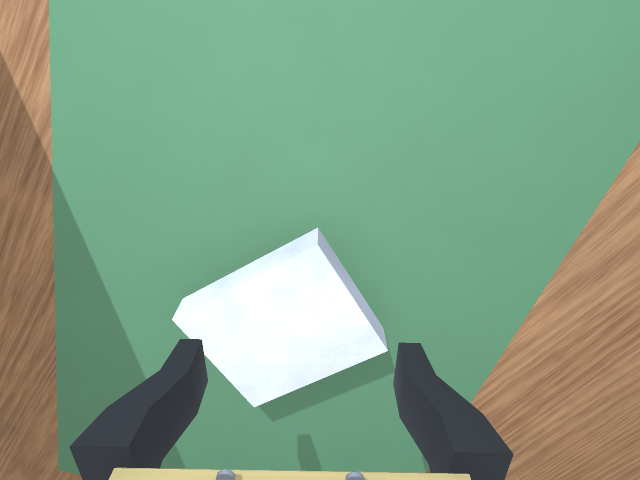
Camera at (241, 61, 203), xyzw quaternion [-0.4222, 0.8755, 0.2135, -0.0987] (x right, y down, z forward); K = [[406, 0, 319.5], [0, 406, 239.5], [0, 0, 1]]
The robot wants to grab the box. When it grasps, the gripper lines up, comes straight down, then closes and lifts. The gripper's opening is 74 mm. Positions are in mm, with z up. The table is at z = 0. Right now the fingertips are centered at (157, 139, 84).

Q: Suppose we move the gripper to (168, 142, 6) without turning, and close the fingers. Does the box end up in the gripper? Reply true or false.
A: false

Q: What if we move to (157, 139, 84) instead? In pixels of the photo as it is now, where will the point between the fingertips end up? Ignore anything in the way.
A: (300, 362)

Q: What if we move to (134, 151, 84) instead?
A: (313, 408)
